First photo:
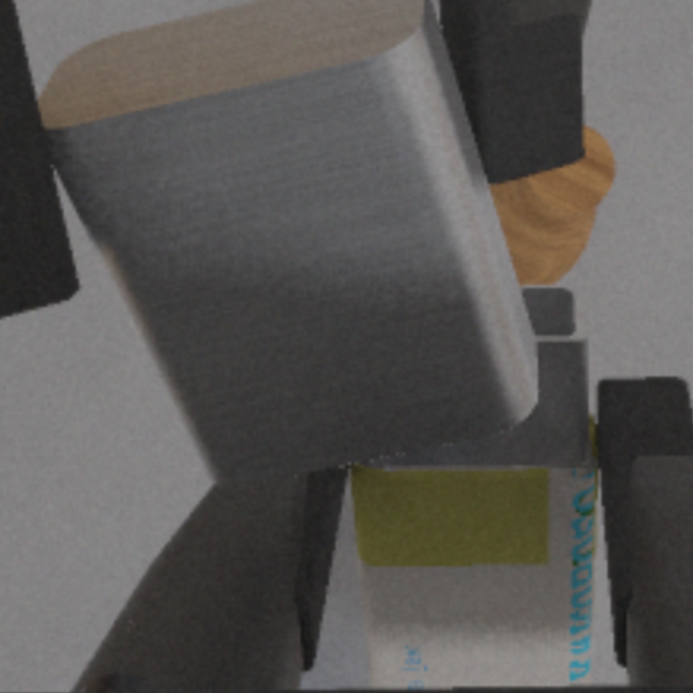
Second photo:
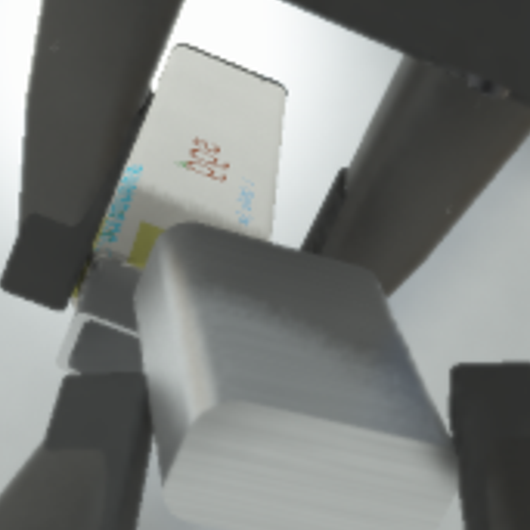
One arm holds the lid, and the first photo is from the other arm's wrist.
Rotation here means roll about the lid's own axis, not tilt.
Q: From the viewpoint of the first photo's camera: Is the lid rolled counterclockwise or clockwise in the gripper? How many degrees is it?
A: clockwise, 25°
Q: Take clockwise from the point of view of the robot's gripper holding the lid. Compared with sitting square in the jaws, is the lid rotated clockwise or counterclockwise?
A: clockwise
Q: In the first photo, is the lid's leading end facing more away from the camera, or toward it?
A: away
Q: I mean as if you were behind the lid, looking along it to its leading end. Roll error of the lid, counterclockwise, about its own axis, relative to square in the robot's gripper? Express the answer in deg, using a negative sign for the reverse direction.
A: -25
